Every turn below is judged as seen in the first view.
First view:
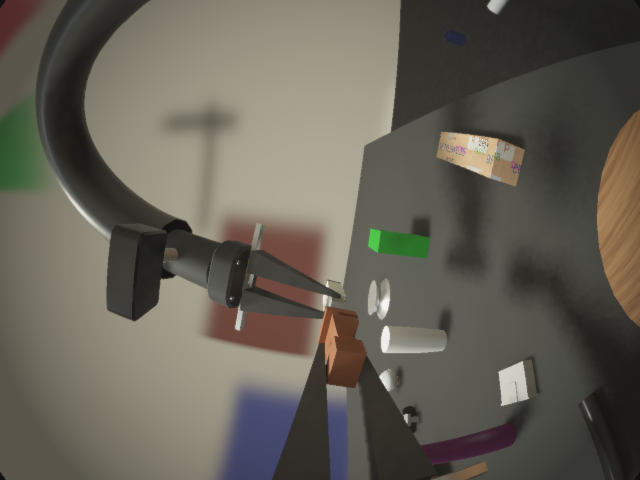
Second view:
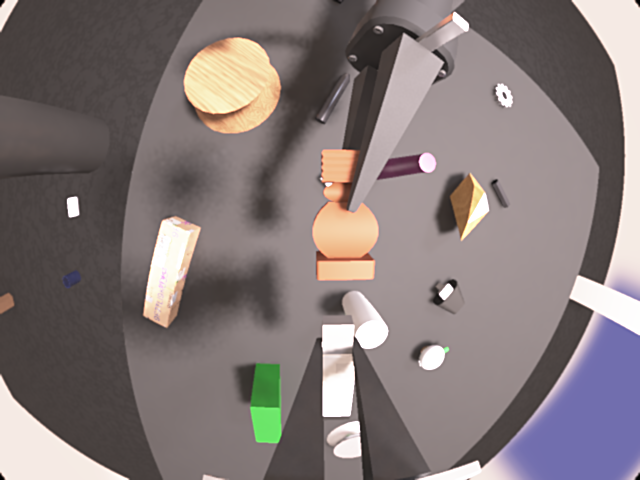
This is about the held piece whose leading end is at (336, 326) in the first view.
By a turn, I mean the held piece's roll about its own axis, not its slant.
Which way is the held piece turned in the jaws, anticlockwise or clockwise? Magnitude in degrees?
14° clockwise
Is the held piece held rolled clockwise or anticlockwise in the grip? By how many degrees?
14° clockwise
